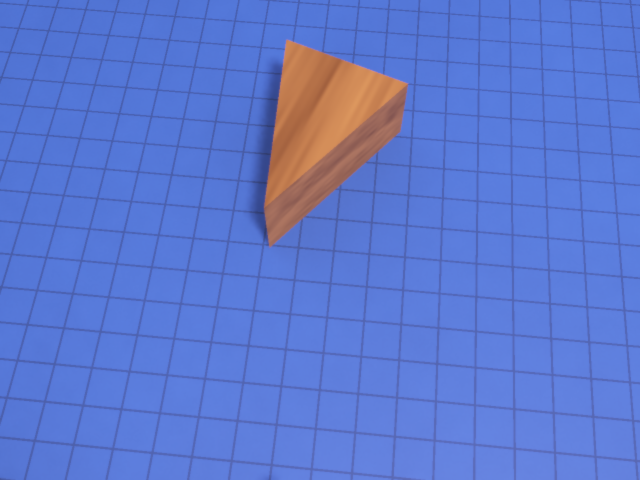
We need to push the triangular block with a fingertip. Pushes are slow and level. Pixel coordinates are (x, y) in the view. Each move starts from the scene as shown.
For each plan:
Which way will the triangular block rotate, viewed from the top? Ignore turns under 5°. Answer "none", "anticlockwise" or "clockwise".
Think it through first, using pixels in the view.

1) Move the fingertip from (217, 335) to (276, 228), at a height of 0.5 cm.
Center of mass: (320, 131)
The line of the push goes through the center of mass.
That leaves almost no lever to turn it.
Answer: none

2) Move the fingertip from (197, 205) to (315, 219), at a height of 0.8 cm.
Center of mass: (320, 131)
Looking along the push, its line passes 2.9 cm right of the center of mass.
Pushing on the right turns it counterclockwise.
Answer: anticlockwise

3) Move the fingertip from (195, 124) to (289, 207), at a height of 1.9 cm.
Center of mass: (320, 131)
Looking along the push, its line passes 2.8 cm right of the center of mass.
Pushing on the right turns it counterclockwise.
Answer: anticlockwise

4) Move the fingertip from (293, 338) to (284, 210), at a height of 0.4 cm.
Center of mass: (320, 131)
Looking along the push, its line passes 1.3 cm left of the center of mass.
Pushing on the left turns it clockwise.
Answer: clockwise

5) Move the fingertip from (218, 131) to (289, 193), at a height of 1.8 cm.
Center of mass: (320, 131)
Looking along the push, its line passes 2.5 cm right of the center of mass.
Pushing on the right turns it counterclockwise.
Answer: anticlockwise
